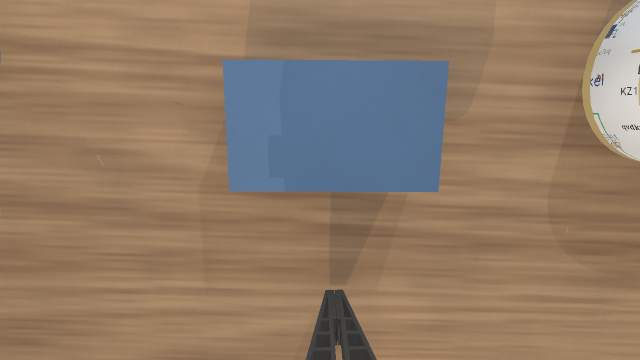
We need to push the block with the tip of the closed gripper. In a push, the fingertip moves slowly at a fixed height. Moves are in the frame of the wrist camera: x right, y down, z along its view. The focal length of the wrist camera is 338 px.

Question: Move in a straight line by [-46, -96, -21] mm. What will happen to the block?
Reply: It slides, and turns clockwise by about 35° (seen from above).

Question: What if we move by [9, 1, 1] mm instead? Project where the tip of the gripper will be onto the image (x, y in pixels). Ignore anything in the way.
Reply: [352, 304]

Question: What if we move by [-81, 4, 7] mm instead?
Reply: [185, 305]
